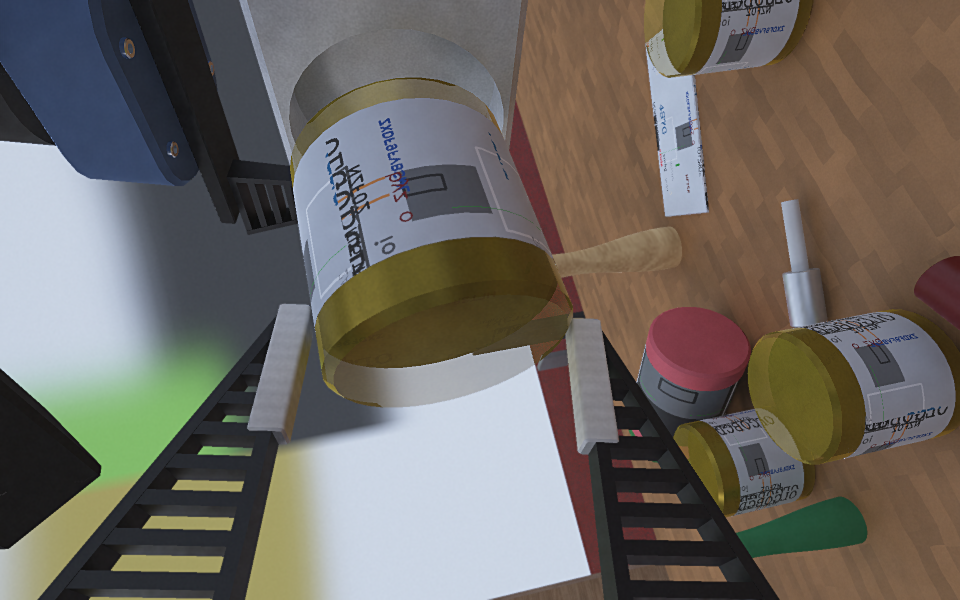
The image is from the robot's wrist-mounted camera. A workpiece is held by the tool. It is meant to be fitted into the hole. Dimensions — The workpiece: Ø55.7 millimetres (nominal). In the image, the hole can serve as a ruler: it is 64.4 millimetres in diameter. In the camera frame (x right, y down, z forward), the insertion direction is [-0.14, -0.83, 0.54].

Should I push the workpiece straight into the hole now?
Not yet. Tilt the workpiece's tail end 8.2° left and 3.7° to the near side, pivoting on its leading end. Shift the workpiece 10 mm to the far side. Then slide it straight in.

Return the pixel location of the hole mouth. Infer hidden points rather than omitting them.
[399, 129]

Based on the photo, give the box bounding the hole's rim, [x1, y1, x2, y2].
[289, 29, 503, 202]

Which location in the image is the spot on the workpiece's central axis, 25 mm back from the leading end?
[420, 235]

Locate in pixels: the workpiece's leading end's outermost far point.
[403, 221]

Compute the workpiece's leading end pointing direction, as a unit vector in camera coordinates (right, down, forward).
[-0.27, -0.84, 0.46]

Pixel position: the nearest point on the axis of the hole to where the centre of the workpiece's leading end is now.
[405, 189]

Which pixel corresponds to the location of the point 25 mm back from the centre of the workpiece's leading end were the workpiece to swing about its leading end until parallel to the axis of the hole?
[405, 233]

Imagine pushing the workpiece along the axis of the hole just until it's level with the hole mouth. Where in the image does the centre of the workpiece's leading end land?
[393, 100]

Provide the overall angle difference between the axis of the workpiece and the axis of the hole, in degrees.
9.0
